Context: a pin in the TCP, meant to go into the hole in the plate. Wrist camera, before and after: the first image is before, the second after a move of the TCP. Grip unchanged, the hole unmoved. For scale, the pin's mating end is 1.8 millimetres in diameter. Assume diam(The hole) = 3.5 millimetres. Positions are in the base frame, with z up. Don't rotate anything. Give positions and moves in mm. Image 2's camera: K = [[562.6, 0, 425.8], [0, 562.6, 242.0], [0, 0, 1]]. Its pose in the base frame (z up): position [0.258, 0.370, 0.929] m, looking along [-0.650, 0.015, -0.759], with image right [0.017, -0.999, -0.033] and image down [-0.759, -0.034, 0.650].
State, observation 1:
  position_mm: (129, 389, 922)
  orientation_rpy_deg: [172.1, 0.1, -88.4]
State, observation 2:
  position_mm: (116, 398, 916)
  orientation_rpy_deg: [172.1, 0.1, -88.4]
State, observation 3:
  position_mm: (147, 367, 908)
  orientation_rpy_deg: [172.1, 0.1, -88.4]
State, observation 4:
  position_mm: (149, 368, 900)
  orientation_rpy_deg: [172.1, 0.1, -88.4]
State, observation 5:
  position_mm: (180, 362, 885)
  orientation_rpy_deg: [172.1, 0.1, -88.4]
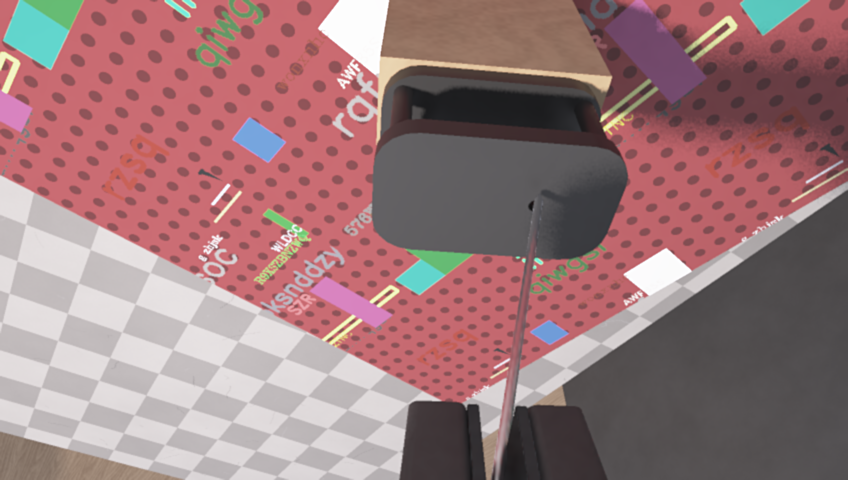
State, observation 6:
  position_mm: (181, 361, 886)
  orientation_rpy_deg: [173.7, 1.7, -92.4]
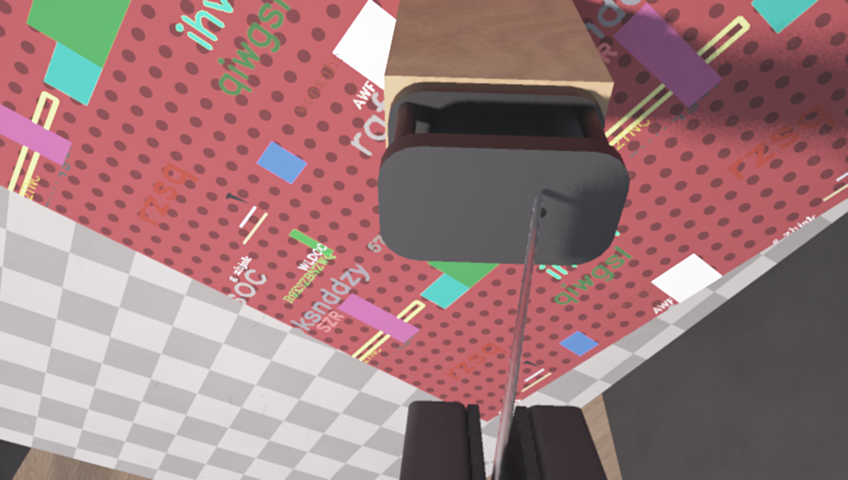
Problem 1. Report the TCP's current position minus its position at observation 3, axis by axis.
(34, -6, -22)

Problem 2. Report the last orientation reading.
[173.7, 1.7, -92.4]

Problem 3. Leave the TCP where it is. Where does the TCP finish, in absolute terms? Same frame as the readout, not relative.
(181, 361, 886)
